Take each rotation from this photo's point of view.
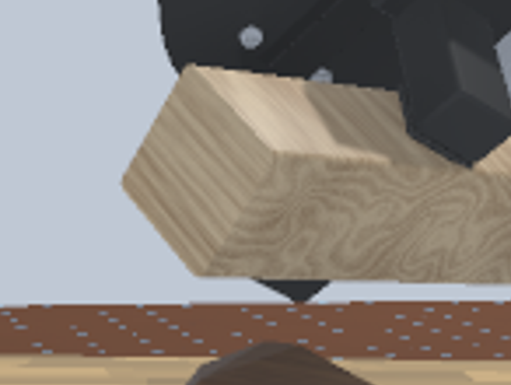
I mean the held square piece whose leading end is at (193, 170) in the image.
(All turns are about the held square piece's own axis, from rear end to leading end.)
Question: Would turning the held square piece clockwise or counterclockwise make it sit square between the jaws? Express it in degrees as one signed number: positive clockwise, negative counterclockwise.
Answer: 16
